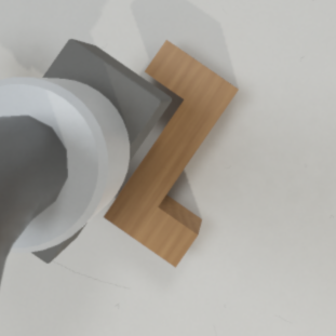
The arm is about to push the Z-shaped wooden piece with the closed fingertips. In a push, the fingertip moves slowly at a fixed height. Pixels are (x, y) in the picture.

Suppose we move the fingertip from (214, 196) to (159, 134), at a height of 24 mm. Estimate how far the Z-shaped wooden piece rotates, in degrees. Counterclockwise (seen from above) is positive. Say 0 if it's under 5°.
0
